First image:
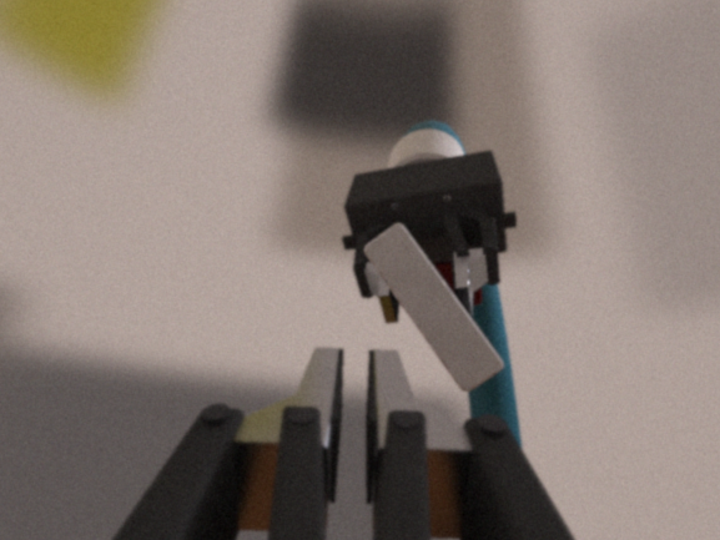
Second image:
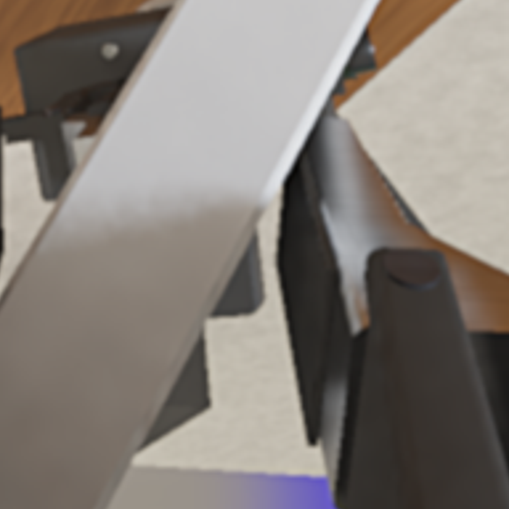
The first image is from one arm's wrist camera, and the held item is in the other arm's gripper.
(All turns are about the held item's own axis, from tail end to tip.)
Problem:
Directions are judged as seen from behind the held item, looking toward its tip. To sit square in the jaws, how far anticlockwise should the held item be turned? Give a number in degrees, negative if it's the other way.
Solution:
29

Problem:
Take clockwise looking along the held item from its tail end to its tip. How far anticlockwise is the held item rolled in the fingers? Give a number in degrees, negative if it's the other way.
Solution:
-29

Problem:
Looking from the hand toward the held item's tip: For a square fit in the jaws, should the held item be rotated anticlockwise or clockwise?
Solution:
Anticlockwise

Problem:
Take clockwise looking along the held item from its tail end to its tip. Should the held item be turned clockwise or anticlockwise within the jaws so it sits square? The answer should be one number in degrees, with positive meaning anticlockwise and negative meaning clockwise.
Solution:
29
